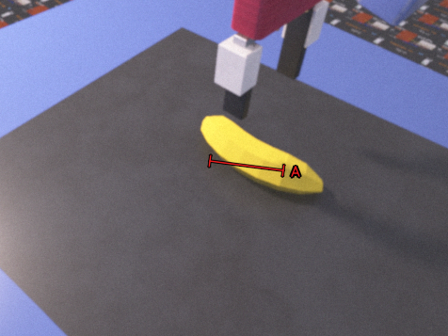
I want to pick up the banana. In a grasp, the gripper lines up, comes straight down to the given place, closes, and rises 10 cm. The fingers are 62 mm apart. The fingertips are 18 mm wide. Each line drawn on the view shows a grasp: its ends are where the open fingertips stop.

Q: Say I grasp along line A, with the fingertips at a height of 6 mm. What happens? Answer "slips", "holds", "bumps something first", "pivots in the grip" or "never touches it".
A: bumps something first
